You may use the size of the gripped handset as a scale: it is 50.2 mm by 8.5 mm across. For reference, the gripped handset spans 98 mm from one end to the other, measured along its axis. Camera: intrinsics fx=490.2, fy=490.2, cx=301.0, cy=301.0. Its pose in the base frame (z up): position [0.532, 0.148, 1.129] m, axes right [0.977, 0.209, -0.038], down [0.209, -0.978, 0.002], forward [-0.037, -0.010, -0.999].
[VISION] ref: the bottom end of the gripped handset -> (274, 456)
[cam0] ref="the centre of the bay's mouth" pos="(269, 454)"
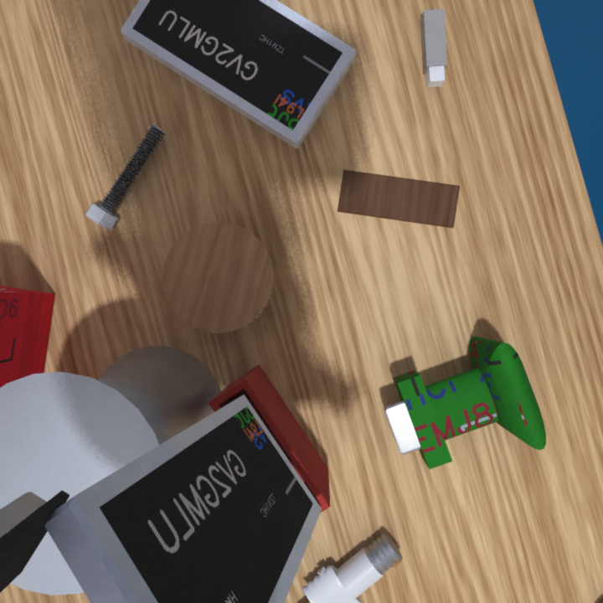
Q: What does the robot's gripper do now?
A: Tilt the gripped handset's tail end 9 degrees to the right and 3 degrees nearer to the camera, pivoting on its tip. Twist it 3 degrees clockwise, as seen from its tail end. Move the gripped handset 2.0 mm to the left and 2.3 mm further from the camera. Then guide it straight in.
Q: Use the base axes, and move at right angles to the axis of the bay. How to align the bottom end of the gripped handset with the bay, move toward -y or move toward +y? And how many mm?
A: -y, 2.1 mm
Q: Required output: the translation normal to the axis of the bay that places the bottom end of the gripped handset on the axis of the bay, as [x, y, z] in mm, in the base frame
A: [-2.2, -2.1, 0.0]
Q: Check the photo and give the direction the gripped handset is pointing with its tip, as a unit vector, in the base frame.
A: [0.17, 0.04, -0.99]
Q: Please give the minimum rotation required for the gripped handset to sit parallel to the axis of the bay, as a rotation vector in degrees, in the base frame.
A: [-2, 10, 0]
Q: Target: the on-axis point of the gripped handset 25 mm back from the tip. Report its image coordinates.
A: (253, 480)
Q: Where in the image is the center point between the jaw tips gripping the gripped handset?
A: (152, 599)
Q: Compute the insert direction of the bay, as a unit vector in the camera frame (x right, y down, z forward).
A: [0.04, 0.00, 1.00]
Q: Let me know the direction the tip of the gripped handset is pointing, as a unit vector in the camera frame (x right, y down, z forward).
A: [0.21, -0.01, 0.98]
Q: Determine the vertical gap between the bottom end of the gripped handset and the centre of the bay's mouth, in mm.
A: 6.5 mm
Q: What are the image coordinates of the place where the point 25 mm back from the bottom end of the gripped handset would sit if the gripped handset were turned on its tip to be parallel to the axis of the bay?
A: (266, 480)
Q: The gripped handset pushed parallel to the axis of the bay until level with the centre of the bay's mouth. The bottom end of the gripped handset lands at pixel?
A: (275, 450)
